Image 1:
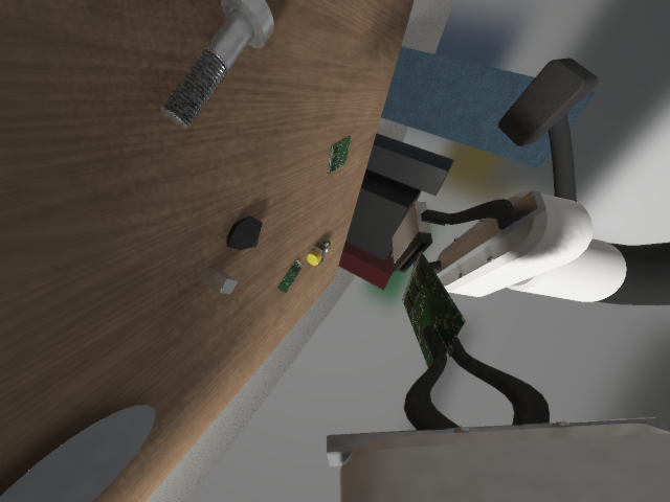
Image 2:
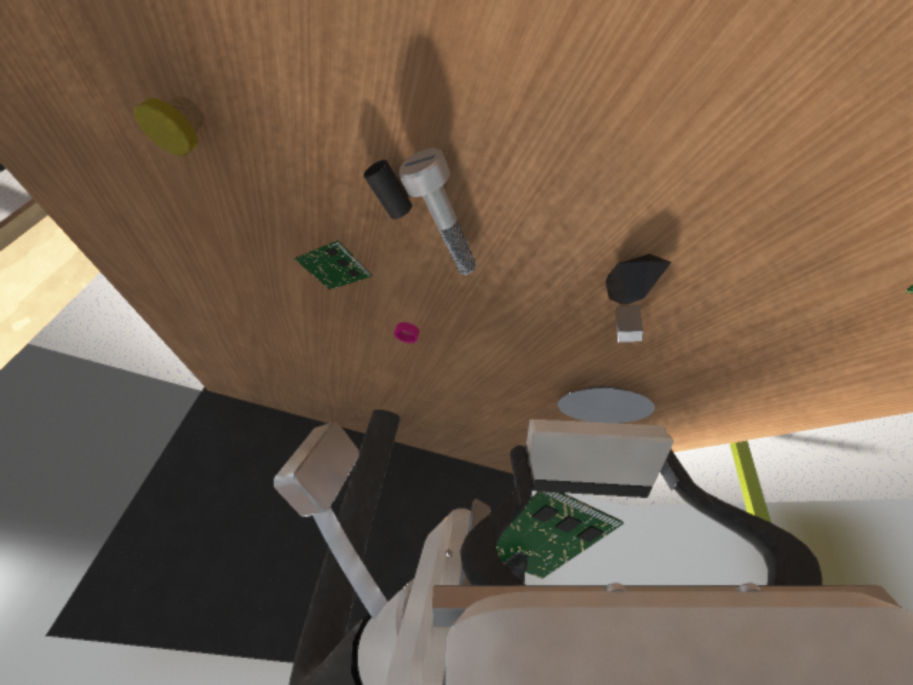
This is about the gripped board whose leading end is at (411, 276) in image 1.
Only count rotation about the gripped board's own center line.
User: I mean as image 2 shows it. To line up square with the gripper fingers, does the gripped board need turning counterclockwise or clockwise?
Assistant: clockwise
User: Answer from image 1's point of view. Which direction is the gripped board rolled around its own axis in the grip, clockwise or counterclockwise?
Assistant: clockwise
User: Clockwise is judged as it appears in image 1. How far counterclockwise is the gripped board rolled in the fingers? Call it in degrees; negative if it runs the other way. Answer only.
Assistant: -9
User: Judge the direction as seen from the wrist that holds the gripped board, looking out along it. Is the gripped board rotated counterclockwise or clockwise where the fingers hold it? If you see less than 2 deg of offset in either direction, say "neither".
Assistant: clockwise
